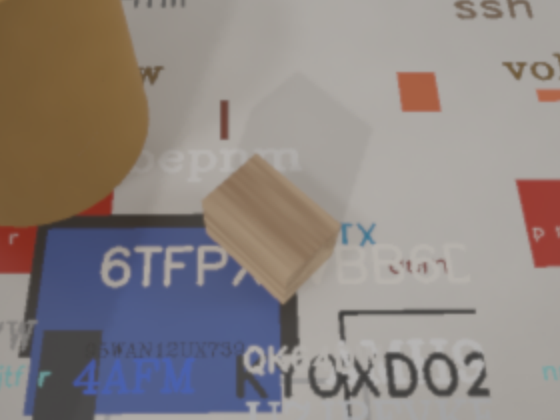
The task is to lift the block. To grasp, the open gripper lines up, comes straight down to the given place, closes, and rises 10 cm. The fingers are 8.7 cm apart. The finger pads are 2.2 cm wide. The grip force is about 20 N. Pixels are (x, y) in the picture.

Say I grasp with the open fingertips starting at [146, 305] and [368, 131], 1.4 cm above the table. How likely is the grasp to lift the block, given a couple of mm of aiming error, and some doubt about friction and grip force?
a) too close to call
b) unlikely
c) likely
c
